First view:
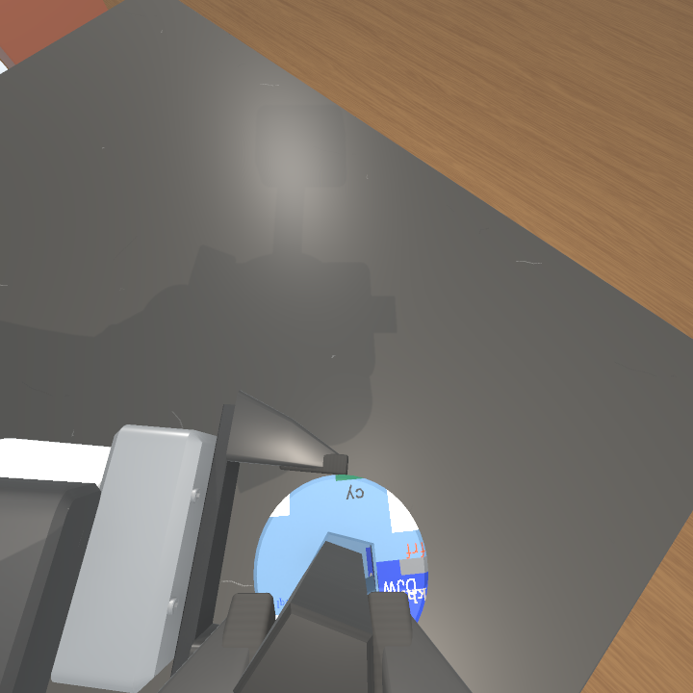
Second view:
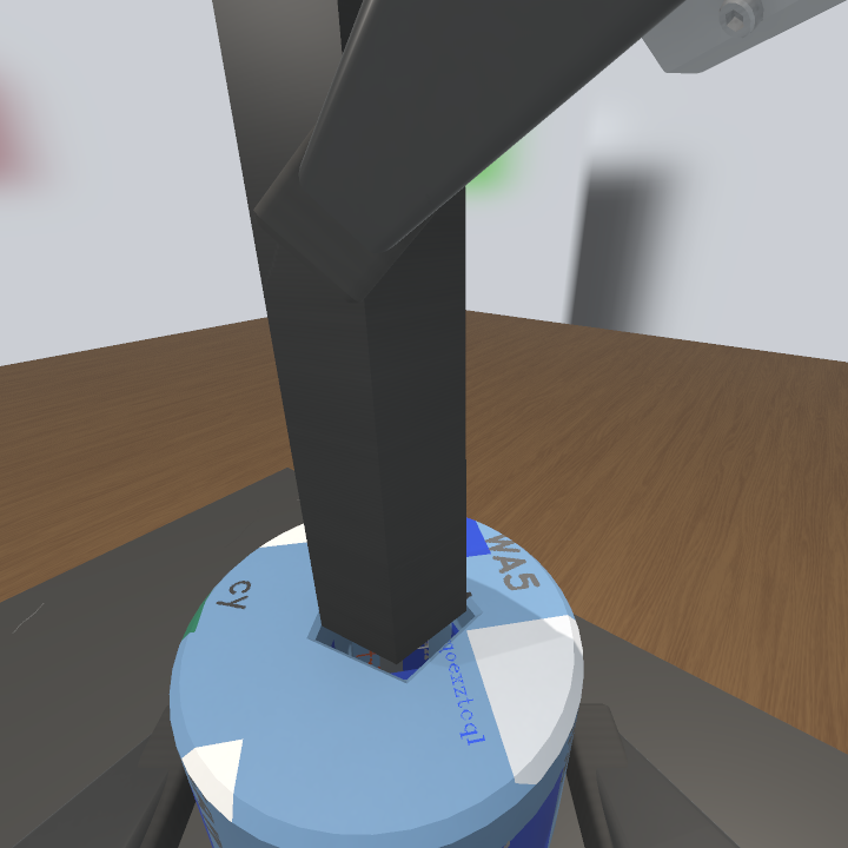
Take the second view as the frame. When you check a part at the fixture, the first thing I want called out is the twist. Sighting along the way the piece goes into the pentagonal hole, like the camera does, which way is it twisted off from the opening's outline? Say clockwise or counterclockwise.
clockwise
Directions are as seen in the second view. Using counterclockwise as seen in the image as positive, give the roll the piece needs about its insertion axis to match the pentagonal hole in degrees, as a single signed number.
5
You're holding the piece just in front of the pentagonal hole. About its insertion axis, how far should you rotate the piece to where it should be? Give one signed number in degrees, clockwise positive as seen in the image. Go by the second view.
-5°
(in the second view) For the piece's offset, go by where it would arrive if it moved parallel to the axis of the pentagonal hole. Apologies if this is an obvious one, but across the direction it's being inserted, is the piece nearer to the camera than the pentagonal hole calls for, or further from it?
nearer
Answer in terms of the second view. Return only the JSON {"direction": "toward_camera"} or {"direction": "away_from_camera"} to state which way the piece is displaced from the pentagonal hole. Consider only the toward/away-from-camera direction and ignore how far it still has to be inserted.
{"direction": "toward_camera"}
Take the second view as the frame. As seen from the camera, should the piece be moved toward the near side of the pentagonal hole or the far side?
far
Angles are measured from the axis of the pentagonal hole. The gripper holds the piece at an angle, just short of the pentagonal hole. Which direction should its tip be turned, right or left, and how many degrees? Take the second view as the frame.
Left, 2 degrees
